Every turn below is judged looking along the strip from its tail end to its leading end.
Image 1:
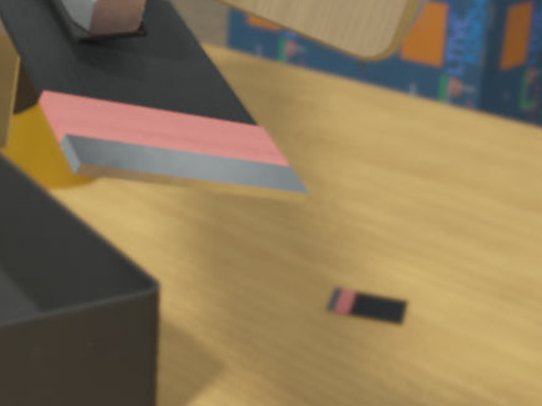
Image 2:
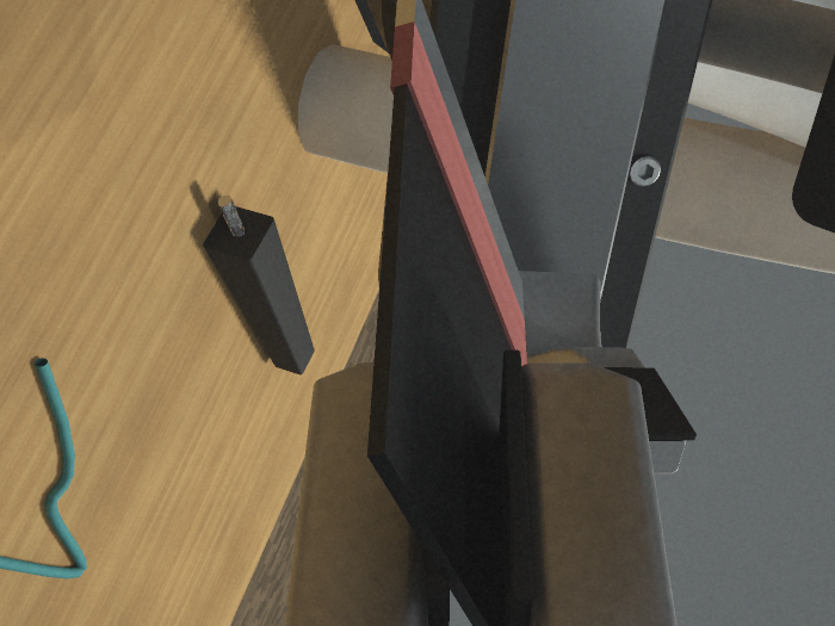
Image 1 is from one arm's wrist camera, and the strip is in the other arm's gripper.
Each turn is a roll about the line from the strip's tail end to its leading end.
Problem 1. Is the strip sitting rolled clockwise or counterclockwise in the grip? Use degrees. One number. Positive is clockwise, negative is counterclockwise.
-17
